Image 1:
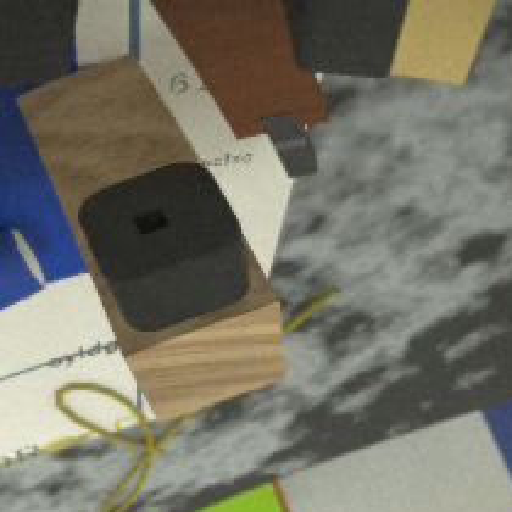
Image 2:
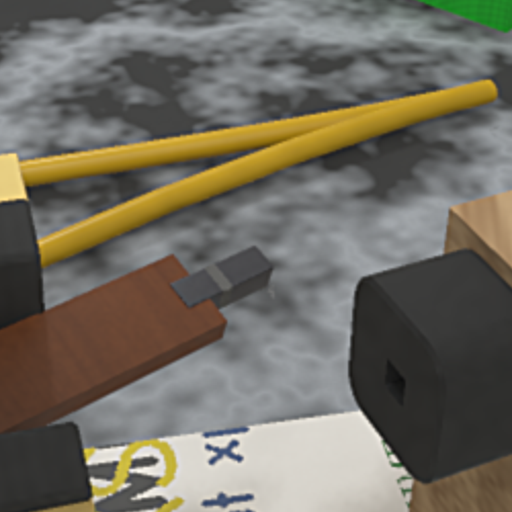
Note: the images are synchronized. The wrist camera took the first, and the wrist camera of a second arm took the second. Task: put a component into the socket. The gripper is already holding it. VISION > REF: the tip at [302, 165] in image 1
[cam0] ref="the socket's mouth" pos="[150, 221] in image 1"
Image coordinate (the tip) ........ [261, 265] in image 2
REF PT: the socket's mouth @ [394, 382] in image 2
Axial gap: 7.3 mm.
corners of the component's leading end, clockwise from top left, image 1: [285, 157], [315, 152], [319, 173], [288, 178]
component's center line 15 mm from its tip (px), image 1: [268, 92]
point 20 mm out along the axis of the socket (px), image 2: [234, 433]
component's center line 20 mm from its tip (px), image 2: [122, 330]
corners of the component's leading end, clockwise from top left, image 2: [255, 243], [274, 266], [267, 287], [248, 264]
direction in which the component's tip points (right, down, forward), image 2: [0.78, -0.39, 0.48]
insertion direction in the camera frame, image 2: [0.91, -0.26, 0.33]
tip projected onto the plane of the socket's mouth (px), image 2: [315, 251]
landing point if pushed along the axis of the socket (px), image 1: [303, 199]
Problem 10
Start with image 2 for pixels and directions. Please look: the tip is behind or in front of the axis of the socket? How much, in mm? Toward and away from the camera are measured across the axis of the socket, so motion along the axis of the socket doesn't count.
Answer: 12 mm behind
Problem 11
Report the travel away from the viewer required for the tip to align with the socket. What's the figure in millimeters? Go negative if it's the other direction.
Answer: -12
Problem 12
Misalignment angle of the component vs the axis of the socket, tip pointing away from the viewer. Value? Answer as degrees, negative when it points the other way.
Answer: 10
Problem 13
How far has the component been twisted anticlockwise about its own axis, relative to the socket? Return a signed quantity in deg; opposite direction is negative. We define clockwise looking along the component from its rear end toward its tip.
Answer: -18
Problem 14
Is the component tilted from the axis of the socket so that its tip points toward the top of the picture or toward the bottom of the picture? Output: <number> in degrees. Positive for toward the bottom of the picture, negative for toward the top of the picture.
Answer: -9
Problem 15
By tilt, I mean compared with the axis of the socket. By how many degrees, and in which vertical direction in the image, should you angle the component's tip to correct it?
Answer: 9° down
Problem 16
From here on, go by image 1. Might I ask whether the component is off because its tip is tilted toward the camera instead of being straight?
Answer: No
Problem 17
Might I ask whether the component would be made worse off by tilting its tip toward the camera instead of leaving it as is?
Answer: No
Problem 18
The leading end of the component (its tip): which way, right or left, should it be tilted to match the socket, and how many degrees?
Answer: Left, 13°
